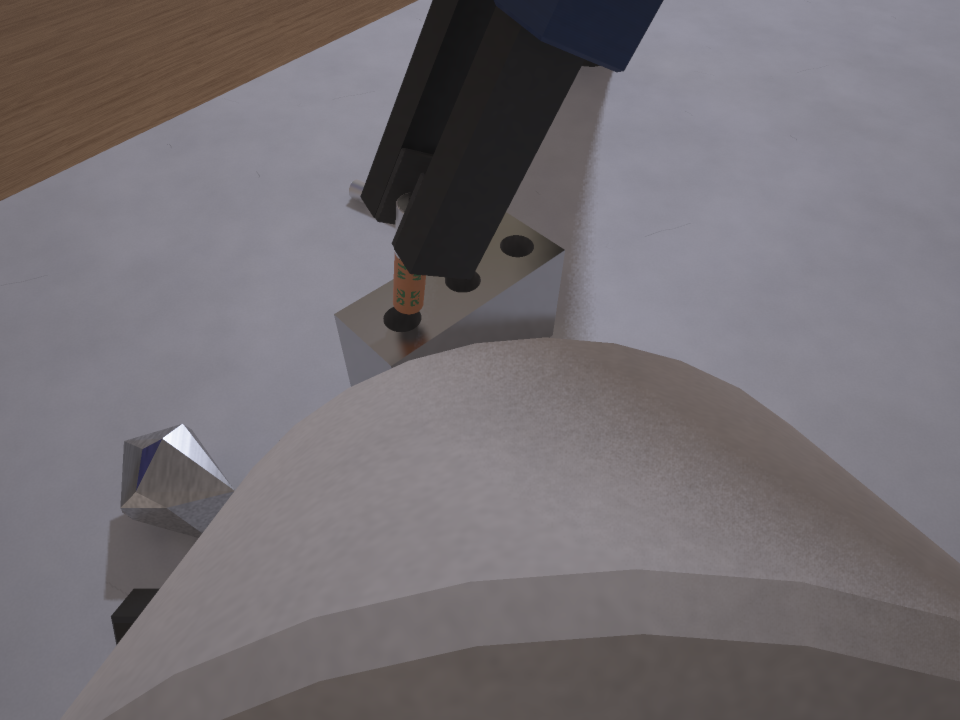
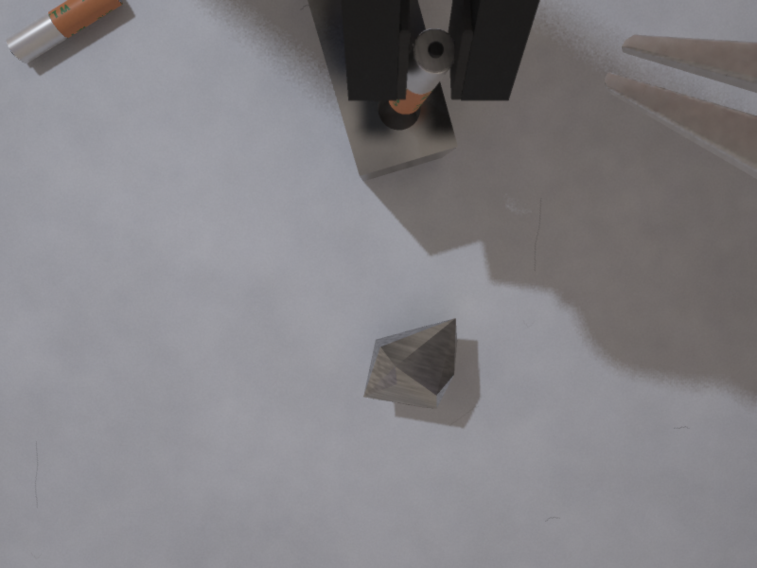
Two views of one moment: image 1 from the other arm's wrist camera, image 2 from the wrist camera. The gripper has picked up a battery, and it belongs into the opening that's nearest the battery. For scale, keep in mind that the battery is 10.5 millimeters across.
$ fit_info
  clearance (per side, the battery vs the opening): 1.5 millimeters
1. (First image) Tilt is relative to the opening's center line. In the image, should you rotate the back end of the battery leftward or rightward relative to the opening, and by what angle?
Leftward, 6.4°

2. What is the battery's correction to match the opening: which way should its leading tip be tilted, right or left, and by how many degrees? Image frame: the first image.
Right, 6.4 degrees

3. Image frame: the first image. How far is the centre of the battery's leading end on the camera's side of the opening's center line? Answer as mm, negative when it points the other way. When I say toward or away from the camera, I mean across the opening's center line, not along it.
1

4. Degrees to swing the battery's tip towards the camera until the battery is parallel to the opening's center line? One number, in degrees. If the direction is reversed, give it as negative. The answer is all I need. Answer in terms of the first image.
5.0

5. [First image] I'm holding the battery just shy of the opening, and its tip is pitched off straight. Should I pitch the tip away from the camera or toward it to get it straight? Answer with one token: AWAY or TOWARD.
TOWARD

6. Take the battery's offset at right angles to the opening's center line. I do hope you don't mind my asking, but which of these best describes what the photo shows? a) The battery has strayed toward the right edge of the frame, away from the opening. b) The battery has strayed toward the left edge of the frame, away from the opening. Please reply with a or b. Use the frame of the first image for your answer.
a

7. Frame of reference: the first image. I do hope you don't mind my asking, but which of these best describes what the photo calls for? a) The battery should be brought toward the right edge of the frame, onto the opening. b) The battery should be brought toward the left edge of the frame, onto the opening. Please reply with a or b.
b
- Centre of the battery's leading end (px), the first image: (408, 303)
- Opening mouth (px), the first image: (402, 318)
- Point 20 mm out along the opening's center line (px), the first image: (397, 276)
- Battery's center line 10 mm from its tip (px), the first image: (409, 283)
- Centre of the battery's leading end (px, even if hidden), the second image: (405, 96)
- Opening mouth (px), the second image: (399, 108)
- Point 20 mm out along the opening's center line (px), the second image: (401, 97)
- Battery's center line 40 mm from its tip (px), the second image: (431, 55)
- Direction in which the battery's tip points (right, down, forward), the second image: [-0.12, -0.05, 0.99]
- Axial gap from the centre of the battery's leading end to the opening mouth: 8 mm
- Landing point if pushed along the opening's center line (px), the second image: (404, 101)
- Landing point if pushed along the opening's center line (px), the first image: (409, 318)
